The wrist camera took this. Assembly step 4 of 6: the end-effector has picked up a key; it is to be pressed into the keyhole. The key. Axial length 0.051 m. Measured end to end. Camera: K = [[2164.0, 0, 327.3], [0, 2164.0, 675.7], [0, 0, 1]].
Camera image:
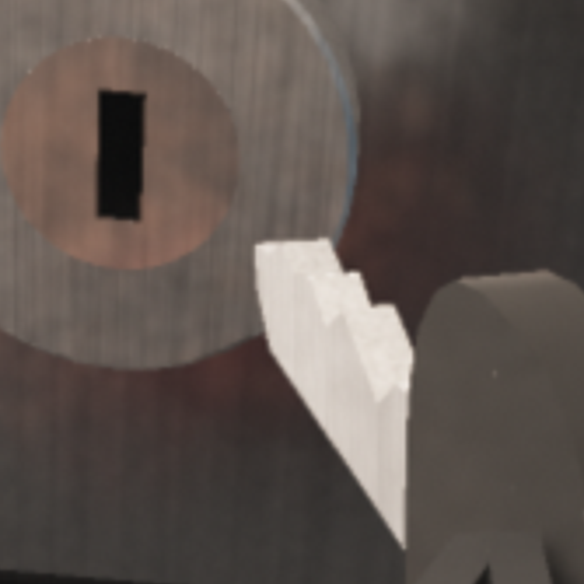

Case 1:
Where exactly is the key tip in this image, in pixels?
(278, 262)
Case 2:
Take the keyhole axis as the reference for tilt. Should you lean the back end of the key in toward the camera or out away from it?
away
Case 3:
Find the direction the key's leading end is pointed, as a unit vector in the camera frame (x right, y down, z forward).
[-0.25, -0.46, 0.85]
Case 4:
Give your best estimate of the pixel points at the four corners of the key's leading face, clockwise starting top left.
(255, 244), (299, 240), (300, 280), (256, 284)
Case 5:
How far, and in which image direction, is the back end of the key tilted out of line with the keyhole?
14.9° to the right
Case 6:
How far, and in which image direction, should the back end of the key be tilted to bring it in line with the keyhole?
14.9° to the left
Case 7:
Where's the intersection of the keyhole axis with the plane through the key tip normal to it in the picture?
(98, 219)
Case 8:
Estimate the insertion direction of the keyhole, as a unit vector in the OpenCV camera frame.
[0.04, -0.54, 0.84]
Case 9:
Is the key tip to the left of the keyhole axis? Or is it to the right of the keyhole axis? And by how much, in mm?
Right, 9.3 mm
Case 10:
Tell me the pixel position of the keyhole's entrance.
(120, 156)
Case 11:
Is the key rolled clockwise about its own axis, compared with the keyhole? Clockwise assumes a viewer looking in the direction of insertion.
No
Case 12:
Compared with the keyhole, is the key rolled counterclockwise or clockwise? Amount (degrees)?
Counterclockwise, 4.8°
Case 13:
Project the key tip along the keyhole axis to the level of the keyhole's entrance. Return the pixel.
(288, 197)
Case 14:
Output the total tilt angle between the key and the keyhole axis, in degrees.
17.2°
